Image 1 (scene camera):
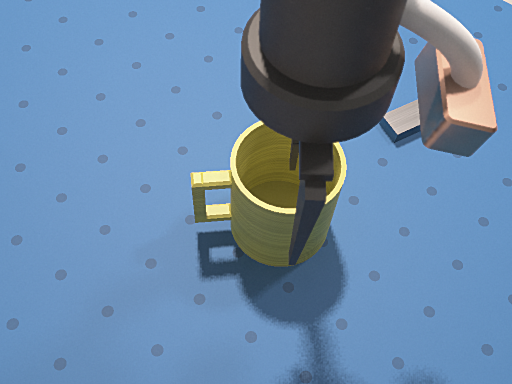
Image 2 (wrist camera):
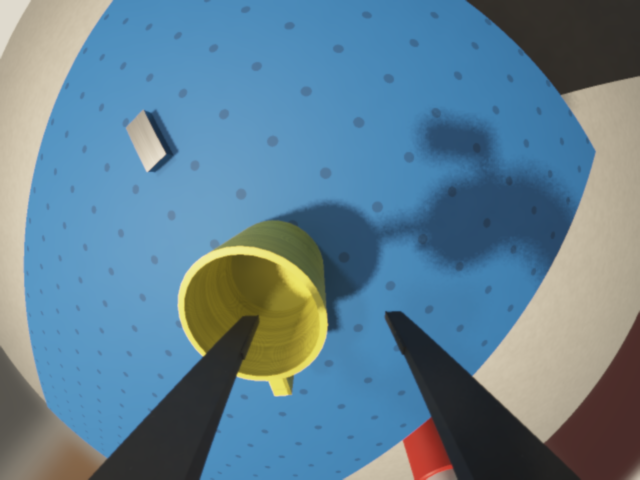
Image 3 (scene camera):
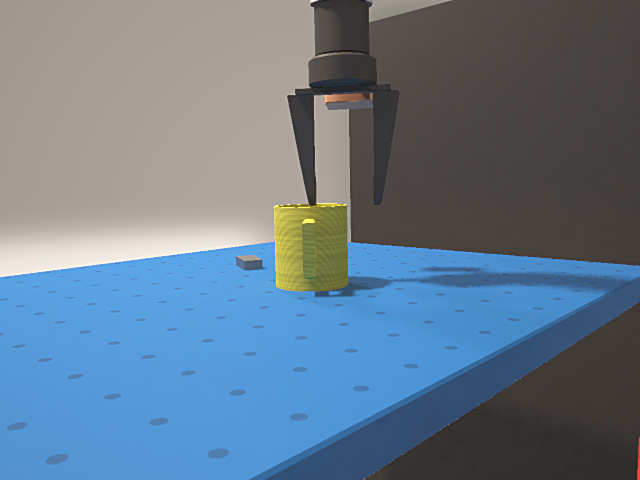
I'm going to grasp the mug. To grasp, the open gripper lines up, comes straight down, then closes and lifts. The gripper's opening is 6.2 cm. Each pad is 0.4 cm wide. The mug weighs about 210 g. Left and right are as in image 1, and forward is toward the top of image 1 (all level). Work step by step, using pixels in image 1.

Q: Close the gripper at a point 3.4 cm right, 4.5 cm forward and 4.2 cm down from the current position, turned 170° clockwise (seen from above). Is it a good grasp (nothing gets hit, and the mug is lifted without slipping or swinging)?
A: Open fingertips: (321, 151) and (338, 222)
Their height above the table: 4.5 cm
Way in: clear.
The fingers overlap it by 4.2 cm from their tips.
They meet a corner or a slope.
That's too steep for friction to hold.
Answer: No
